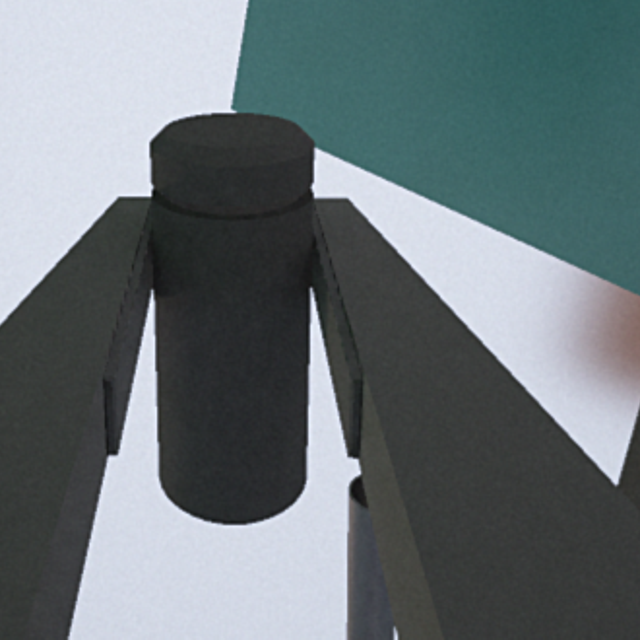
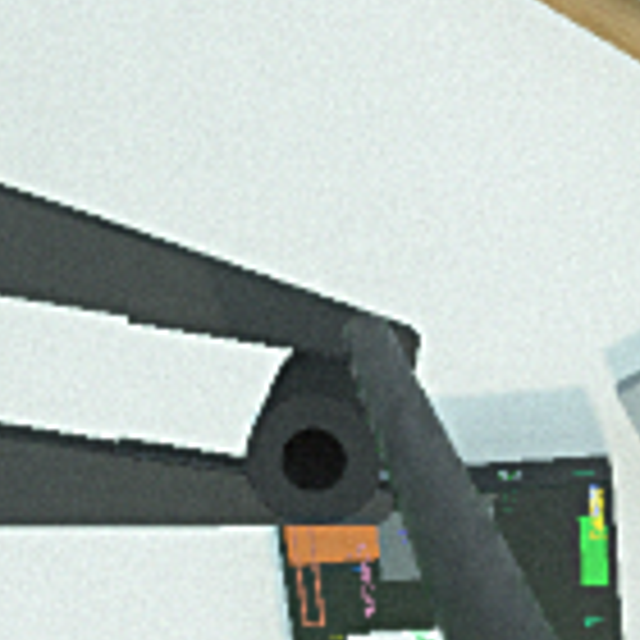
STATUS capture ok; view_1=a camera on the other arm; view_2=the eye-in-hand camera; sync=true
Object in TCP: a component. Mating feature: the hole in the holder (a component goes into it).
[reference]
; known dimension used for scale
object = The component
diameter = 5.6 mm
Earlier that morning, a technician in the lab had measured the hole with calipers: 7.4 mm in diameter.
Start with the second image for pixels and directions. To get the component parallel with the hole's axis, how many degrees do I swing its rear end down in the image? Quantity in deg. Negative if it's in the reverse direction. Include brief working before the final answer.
Tip at [367, 338]
50 mm back along its center line: [408, 432]
If it were straight, that would be at [343, 445]
The difference has a component of 11.6 px up in the image
At about 12.01 px/mm, that's 11.6 / 12.01 = 1.0 mm
Its rear end leans asin(1.0 / 50) = 1° that way, so its tip points down in the image
=> 1
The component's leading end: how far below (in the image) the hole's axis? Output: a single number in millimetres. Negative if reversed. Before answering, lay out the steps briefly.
Tip at [367, 338], hole at [313, 460]
Gap along the axis ≈ 5.0 mm
Pushed straight in, it lands at [369, 330]
Its miss has a component of 129.1 px up in the image
Scale that way ≈ 8.86 px/mm
Offset = 129.1 / 8.86 = 14.6 mm
=> -14.6
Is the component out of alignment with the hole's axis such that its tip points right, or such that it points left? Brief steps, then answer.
Tip at [367, 338]
50 mm back along its center line: [408, 432]
If it were straight, that would be at [343, 445]
The difference has a component of 64.6 px right
At about 12.37 px/mm, that's 64.6 / 12.37 = 5.2 mm
Its rear end leans asin(5.2 / 50) = 6° that way, so its tip points left
=> left
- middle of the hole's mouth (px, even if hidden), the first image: [232, 473]
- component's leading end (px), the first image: [373, 492]
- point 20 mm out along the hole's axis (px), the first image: [232, 630]
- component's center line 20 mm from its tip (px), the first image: [370, 625]
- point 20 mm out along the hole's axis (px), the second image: [300, 507]
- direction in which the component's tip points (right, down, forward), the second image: [-0.16, -0.21, 0.96]
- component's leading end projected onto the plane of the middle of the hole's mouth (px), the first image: [375, 452]
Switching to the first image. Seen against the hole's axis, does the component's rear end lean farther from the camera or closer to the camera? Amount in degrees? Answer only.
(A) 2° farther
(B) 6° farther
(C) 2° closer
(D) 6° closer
B
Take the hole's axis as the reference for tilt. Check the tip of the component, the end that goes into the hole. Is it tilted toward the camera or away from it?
Toward the camera
